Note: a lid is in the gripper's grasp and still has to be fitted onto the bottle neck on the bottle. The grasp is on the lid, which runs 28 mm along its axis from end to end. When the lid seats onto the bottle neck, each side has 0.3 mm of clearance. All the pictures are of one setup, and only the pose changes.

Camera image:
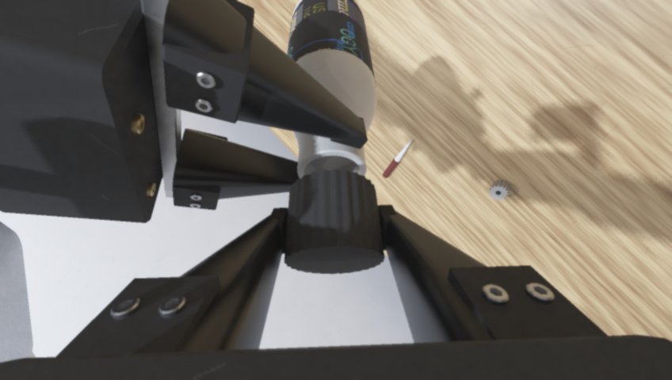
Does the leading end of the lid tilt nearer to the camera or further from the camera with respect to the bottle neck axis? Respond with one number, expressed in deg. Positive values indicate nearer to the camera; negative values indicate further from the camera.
0

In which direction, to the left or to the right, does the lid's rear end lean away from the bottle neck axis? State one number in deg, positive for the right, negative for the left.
0
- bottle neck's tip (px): (332, 173)
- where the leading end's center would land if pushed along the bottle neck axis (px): (332, 173)

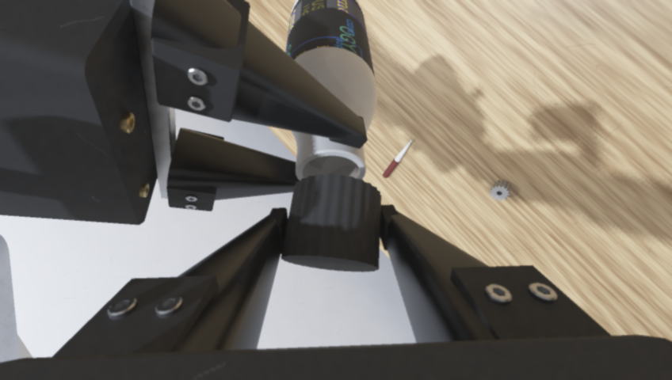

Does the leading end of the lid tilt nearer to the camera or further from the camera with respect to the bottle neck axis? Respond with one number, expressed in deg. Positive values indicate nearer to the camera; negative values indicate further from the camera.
7

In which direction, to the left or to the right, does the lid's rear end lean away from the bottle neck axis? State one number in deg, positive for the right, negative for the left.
-8
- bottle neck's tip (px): (331, 174)
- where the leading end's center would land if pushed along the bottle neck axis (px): (336, 175)

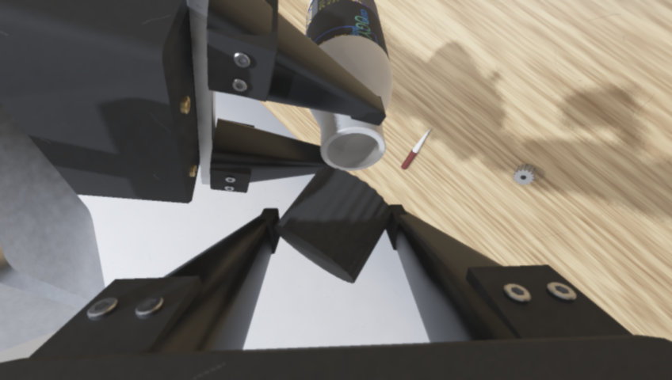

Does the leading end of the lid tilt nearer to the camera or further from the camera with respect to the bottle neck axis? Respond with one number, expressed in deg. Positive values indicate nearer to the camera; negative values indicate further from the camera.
0

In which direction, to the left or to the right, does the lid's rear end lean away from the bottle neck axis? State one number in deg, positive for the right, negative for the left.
-35
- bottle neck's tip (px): (353, 152)
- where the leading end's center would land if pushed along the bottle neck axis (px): (348, 152)

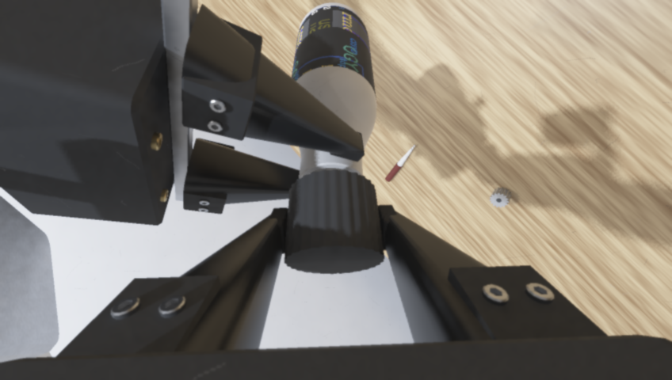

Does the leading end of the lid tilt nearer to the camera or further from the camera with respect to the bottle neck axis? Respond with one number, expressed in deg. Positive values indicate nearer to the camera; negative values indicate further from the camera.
0

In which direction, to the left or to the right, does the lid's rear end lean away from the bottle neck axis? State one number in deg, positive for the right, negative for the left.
2
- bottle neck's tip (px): (331, 183)
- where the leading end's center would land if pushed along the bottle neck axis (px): (332, 173)

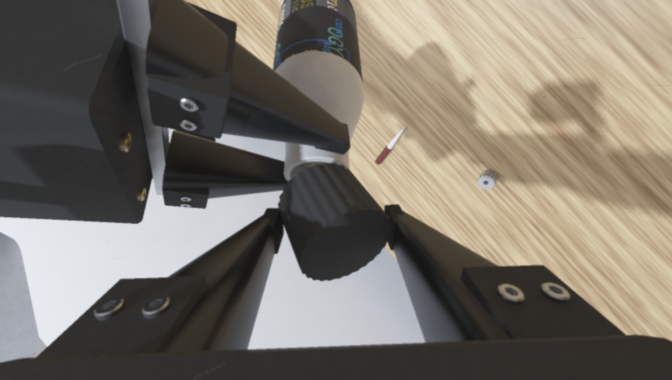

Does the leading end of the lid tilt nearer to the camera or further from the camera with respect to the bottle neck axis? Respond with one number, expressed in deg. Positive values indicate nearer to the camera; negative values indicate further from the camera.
-24

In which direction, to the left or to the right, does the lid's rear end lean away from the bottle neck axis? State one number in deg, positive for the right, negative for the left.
21
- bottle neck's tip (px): (317, 176)
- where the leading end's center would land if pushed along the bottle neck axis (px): (319, 173)

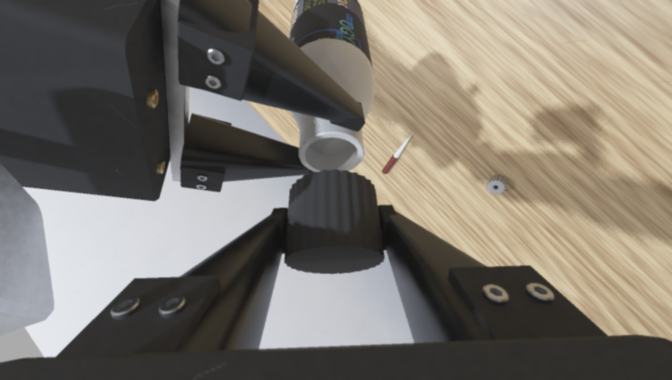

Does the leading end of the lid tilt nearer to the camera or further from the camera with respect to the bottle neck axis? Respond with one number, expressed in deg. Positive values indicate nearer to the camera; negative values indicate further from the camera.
0

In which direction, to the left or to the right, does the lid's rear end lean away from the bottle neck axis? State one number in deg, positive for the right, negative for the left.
0
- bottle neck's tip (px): (331, 156)
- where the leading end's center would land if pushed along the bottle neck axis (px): (331, 156)

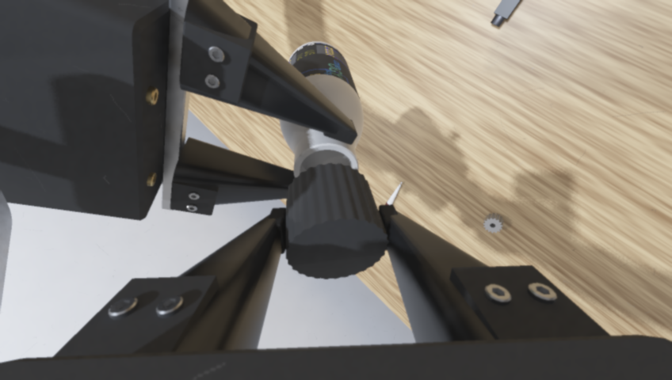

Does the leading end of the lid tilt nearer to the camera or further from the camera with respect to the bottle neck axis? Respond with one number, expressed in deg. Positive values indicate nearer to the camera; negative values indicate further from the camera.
-2

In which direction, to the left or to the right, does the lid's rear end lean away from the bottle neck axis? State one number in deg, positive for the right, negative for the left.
3
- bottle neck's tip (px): (326, 172)
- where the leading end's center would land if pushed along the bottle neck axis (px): (326, 175)

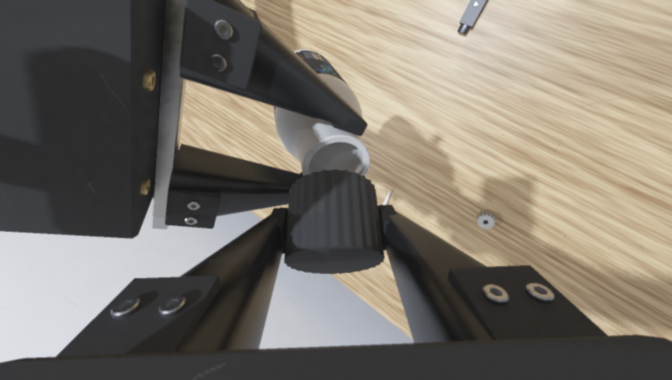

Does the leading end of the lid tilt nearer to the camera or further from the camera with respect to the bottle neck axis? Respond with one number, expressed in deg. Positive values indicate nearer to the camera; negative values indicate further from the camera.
17

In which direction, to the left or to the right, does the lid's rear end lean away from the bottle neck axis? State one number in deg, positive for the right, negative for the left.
-14
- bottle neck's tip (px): (337, 167)
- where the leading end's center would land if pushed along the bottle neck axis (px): (328, 181)
